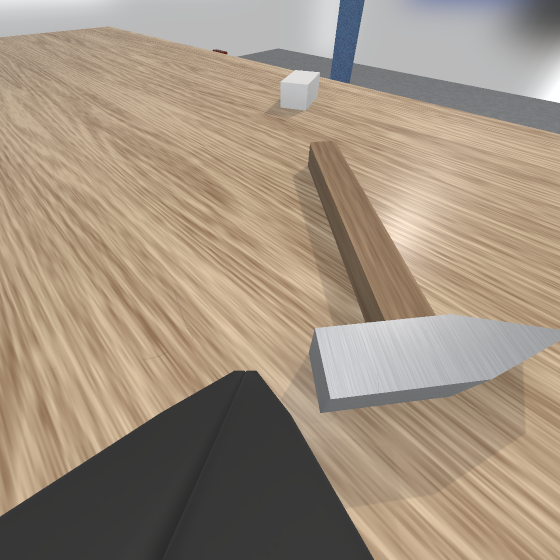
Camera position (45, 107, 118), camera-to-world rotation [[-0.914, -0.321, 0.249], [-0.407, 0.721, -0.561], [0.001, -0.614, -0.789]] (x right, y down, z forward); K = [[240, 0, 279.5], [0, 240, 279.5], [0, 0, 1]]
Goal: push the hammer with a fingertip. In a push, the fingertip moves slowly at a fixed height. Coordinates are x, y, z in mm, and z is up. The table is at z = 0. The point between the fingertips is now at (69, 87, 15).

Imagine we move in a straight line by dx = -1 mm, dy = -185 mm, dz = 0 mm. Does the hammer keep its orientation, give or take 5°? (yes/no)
no

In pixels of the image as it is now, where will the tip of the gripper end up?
(354, 170)

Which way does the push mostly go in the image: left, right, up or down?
up

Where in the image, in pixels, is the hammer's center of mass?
(402, 336)

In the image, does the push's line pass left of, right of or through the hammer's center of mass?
Left of it

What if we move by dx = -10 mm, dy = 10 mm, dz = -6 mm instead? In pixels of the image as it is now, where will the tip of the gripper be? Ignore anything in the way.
(257, 419)

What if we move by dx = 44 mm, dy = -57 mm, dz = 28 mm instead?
(217, 217)

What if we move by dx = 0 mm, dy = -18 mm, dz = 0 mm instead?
(265, 340)
